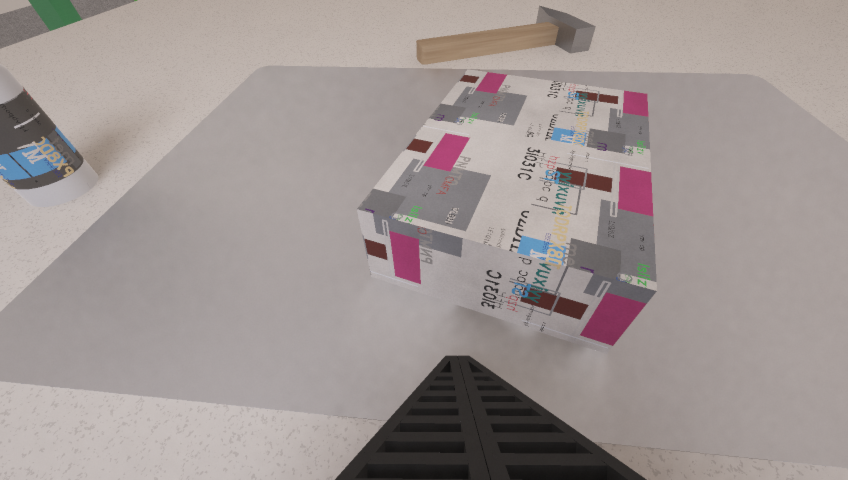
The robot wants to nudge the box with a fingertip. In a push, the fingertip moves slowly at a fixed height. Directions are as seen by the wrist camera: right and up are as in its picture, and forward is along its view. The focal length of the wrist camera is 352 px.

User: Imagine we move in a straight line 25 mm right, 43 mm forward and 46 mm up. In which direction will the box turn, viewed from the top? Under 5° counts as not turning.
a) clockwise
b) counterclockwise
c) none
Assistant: c

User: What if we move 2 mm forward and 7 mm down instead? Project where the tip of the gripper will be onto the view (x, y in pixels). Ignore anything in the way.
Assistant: (456, 375)
